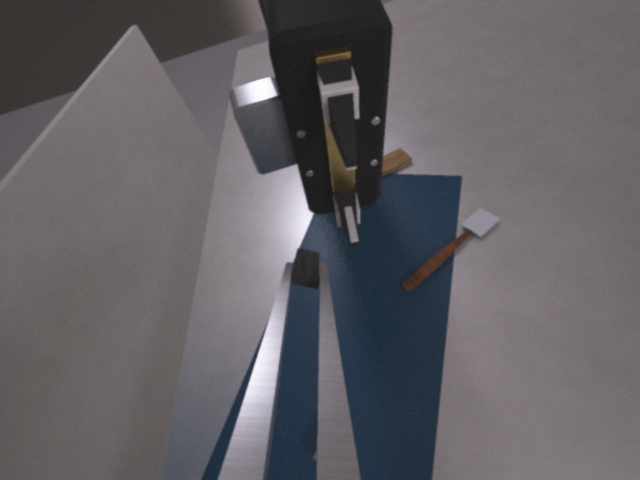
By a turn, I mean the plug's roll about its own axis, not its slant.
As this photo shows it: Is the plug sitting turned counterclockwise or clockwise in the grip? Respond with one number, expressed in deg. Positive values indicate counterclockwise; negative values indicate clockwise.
-15
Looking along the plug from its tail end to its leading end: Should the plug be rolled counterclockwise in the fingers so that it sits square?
yes
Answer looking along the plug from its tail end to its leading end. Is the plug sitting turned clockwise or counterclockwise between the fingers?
clockwise
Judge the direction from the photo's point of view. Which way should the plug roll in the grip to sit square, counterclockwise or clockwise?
counterclockwise
